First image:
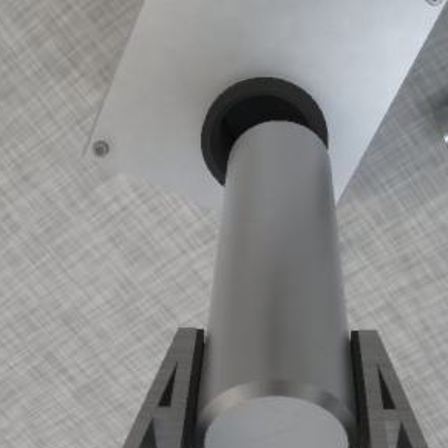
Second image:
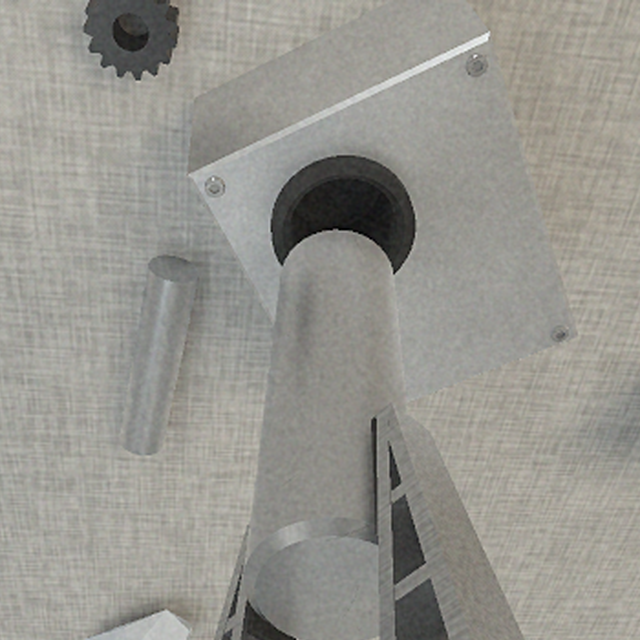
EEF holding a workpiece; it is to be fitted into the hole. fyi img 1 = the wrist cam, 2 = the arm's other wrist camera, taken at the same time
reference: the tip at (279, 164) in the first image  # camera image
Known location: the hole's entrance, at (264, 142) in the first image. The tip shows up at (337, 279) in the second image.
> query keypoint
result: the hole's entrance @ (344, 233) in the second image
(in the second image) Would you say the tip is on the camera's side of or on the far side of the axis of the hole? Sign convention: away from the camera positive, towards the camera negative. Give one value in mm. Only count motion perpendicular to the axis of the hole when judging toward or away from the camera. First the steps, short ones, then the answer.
The second image: tip at (337, 279), hole at (344, 233)
The first image: tip at (279, 164), hole at (264, 142)
Let g be the gap along the axis, d the offset away from the second image's camera, and s the offset to the right in the second image
s ≈ -4.2 mm
In the second image it looks 11.2 mm out along the axis: 0.47 g + 0.88 d + 0.02 s = 11.2
In the first image it looks 5.7 mm out along the axis: 0.33 g - 0.81 d - 0.48 s = 5.7
Solving: g = 18.5 mm, d = 3.0 mm
So: 3.0

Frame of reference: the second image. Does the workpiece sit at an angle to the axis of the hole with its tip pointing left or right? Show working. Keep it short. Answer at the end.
Tip at (337, 279)
50 mm back along its center line: (335, 386)
If it were straight, that would be at (357, 396)
The difference has a component of 19.2 px left
At about 4.61 px/mm, that's 19.2 / 4.61 = 4.2 mm
Its back end leans asin(4.2 / 50) = 5° that way, so its tip points right
So: right

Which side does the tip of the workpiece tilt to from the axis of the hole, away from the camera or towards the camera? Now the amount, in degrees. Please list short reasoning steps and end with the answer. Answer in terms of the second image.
If it were straight, the workpiece would be seen about 31° from end-on
It's seen about 27° from end-on
Its back end leans 31 - 27 = 4° towards the camera, so its tip points away from the camera
So: 4° away

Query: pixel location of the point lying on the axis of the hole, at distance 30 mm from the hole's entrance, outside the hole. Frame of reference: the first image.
(259, 178)

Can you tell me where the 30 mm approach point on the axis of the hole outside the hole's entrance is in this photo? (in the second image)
(355, 289)

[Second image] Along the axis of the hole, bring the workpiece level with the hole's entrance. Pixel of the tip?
(331, 245)

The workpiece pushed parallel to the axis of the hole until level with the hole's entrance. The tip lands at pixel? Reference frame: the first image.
(280, 143)
